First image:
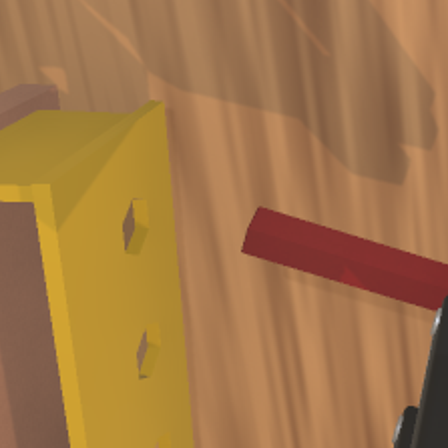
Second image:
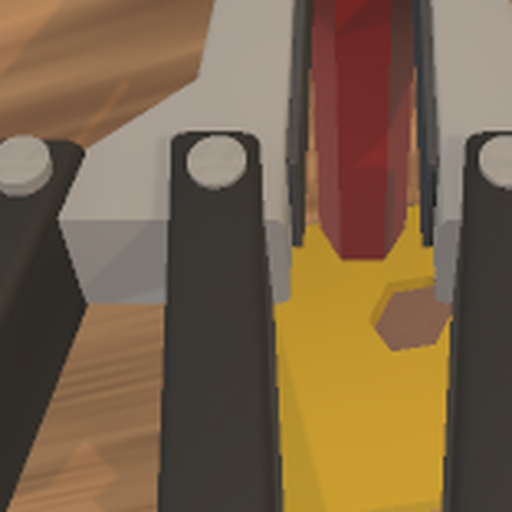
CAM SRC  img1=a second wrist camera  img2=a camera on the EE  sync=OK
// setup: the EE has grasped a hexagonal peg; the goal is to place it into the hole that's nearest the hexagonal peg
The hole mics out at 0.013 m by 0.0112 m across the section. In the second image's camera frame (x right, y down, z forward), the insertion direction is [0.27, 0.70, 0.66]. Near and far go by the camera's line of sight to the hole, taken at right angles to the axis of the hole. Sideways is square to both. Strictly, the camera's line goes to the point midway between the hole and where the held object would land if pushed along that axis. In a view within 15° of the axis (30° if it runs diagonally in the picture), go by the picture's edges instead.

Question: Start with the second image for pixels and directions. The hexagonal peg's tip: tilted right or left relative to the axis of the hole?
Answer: Left

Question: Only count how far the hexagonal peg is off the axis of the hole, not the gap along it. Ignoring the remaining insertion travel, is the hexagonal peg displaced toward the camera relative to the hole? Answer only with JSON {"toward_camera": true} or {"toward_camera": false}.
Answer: {"toward_camera": true}

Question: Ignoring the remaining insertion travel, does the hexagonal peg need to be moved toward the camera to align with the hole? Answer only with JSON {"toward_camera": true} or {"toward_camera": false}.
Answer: {"toward_camera": false}

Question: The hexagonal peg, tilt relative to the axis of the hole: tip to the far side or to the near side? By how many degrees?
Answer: 8° to the far side
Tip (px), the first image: [252, 229]
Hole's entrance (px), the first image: [136, 226]
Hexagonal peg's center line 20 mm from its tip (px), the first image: [346, 258]
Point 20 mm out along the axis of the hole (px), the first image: [236, 229]
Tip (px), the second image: [362, 228]
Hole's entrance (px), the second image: [411, 312]
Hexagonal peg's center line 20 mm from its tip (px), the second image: [362, 135]
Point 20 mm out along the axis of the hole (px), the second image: [374, 234]
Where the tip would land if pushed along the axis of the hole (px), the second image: [406, 321]
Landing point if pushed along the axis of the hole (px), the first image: [133, 226]

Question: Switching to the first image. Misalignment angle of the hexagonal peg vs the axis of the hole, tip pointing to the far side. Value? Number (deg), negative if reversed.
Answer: -4

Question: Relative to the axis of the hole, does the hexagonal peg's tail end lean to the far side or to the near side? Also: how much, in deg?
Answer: 4° to the far side
